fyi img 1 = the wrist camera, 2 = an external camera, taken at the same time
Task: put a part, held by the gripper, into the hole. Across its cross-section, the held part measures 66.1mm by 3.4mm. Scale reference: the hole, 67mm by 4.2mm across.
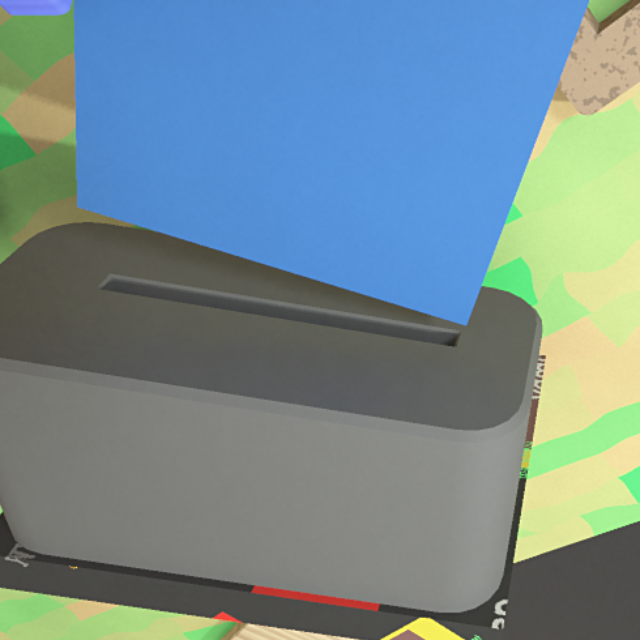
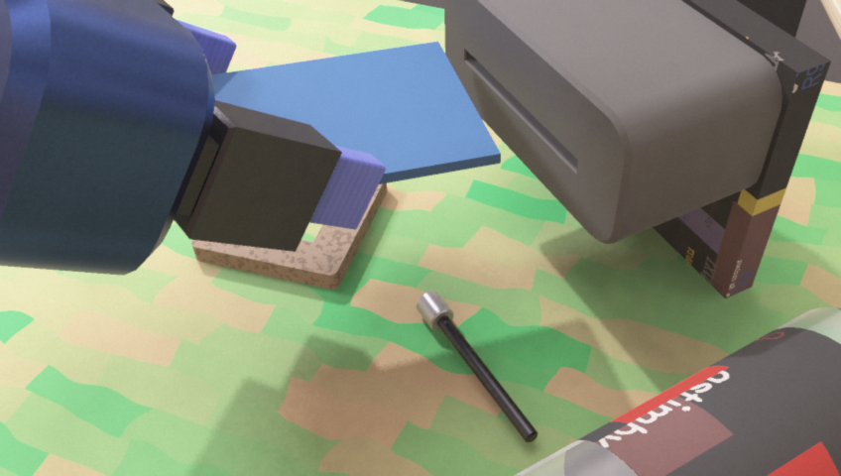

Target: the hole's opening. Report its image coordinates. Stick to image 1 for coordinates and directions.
(282, 310)
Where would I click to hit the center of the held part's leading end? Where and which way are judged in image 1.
(284, 264)
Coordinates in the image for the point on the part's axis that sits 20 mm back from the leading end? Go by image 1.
(301, 168)
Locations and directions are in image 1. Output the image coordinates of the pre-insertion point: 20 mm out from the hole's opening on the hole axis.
(275, 219)
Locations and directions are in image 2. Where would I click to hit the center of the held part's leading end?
(466, 96)
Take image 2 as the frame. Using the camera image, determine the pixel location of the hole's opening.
(516, 106)
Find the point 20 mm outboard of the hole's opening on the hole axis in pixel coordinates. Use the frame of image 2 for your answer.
(460, 125)
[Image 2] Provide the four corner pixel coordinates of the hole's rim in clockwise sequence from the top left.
(464, 49), (576, 160), (575, 171), (464, 60)
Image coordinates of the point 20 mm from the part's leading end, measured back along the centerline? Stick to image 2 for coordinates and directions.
(403, 107)
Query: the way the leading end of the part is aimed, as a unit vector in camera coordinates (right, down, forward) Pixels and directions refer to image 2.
[0.97, -0.18, 0.17]
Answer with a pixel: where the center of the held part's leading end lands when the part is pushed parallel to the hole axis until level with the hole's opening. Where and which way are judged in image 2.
(511, 82)
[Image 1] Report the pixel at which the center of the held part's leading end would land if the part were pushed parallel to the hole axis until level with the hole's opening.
(289, 334)
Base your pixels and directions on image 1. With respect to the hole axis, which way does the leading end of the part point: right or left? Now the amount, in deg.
11° left
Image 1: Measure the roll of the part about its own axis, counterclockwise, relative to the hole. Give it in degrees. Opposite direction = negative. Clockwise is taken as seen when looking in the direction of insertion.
3
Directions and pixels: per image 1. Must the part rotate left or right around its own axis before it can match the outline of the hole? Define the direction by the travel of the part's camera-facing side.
Left
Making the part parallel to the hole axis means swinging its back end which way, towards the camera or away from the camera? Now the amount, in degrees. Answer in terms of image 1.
6° away
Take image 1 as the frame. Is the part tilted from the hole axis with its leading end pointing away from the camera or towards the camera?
Away
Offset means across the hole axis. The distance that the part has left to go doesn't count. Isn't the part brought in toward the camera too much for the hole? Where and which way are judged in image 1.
Yes
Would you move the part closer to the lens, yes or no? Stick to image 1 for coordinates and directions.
No
